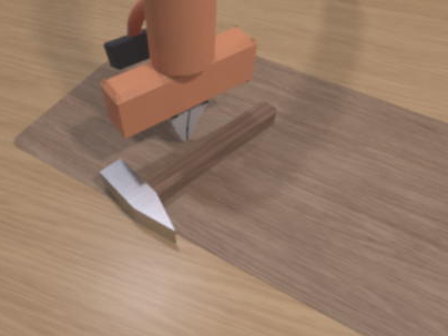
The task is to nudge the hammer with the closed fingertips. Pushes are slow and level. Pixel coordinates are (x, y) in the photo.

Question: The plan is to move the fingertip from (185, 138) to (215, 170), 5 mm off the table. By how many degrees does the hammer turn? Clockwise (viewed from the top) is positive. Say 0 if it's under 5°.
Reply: 24
